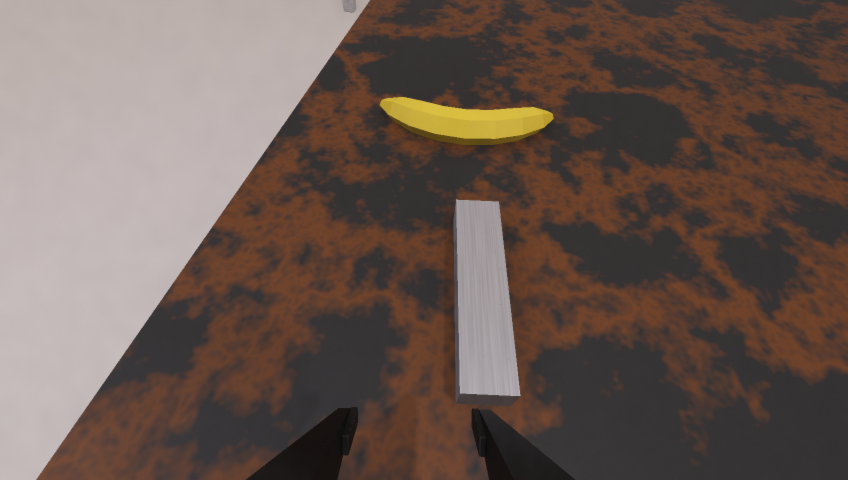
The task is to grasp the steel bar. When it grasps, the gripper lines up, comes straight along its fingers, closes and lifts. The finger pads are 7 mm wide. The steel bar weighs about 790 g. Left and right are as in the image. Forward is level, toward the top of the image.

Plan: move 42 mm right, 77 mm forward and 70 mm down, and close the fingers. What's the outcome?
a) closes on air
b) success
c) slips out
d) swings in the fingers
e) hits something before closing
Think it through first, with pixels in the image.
Open fingertips: (448, 307) and (512, 308)
Their height above the table: 11 mm
Way in: clear.
The fingers overlap it by 19 mm from their tips.
Width at the pads: 31 mm
Once gripped, the pads press on it head-on.
Weight: about 790 g
Center of mass: (480, 289)
The pads can hold that.
Answer: b

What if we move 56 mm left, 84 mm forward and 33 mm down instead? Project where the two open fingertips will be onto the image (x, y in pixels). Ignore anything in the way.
(281, 264) and (353, 265)

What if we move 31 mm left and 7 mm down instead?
(276, 418) and (386, 419)
